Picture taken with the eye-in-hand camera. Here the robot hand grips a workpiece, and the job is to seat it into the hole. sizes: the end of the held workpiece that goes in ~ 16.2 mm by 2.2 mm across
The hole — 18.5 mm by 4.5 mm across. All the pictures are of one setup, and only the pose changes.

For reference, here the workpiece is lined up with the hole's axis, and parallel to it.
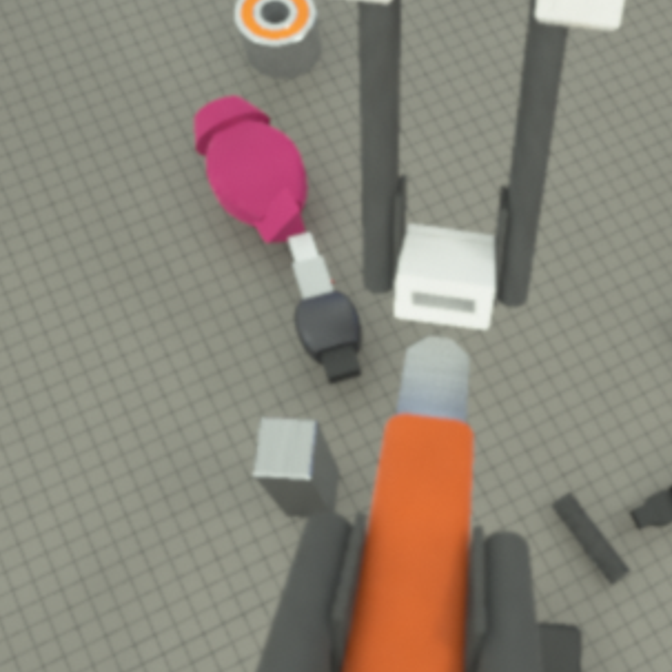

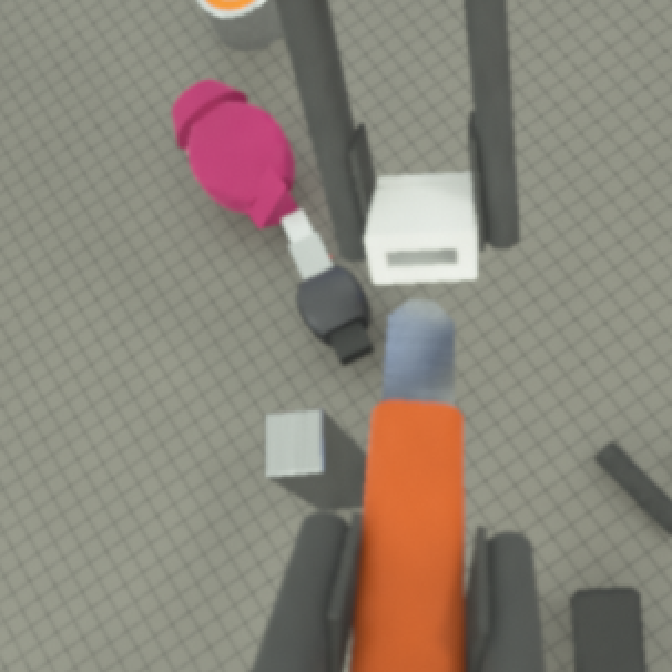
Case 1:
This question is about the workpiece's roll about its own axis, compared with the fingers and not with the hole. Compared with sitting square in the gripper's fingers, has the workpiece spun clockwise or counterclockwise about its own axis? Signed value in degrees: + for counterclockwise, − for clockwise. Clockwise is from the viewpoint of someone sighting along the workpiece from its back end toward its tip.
0.7
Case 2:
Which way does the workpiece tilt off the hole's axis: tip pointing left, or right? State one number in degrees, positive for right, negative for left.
-2.1
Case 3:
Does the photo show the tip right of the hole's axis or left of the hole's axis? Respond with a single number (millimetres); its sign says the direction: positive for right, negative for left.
1
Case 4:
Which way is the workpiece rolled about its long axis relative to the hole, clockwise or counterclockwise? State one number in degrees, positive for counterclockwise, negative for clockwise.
-10.1
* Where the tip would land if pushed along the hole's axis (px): (424, 280)

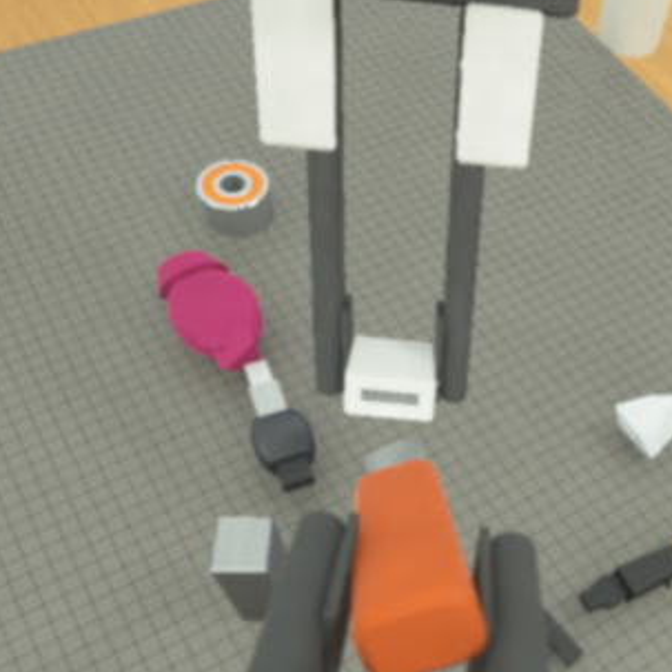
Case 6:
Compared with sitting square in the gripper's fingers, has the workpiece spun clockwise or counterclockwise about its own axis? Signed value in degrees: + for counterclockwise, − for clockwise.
23.2
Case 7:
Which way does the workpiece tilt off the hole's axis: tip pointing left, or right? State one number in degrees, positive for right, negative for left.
-3.2
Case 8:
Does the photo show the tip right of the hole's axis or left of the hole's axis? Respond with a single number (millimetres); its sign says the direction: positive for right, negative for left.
2
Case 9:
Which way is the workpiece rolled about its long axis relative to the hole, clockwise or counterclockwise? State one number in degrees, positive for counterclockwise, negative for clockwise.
21.8
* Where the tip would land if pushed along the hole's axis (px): (395, 411)

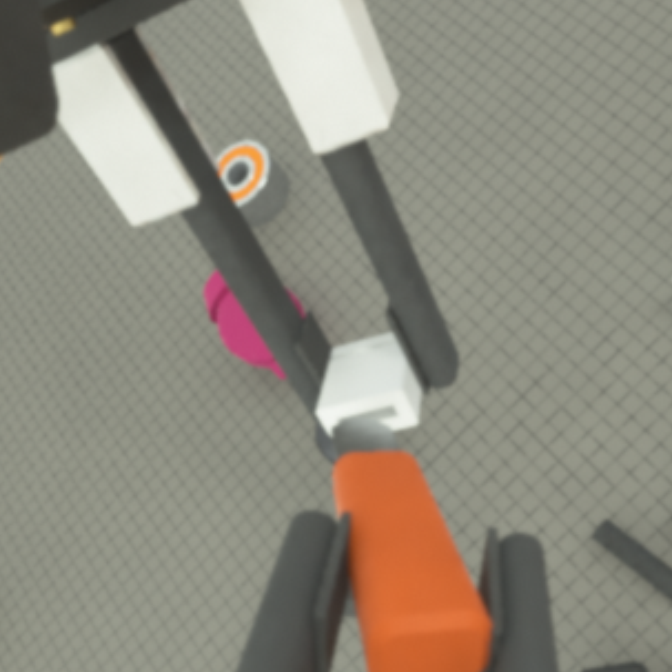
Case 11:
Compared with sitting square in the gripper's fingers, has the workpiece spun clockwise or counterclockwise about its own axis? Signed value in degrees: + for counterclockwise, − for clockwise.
3.9
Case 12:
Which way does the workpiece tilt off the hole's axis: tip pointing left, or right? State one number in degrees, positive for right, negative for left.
-9.8
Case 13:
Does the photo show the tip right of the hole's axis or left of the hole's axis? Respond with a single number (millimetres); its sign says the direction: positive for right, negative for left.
-3
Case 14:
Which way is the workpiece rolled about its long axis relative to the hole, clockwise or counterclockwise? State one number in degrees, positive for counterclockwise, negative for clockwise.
-23.9
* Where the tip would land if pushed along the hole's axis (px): (360, 404)

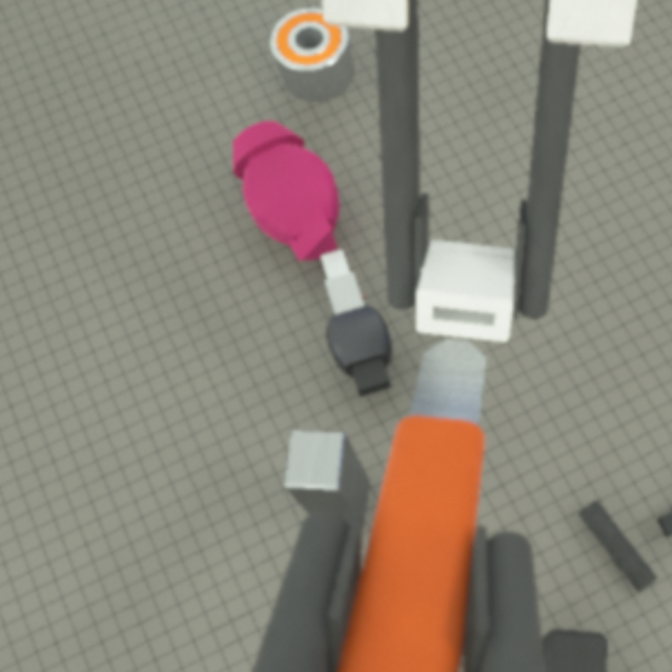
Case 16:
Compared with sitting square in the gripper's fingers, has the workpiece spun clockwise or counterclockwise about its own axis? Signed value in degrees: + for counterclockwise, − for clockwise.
4.8
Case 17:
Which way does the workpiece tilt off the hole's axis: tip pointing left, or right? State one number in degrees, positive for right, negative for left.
0.7
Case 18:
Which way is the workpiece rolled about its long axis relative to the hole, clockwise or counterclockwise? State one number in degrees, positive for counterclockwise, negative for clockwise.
2.0
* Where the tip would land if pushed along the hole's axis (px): (463, 302)
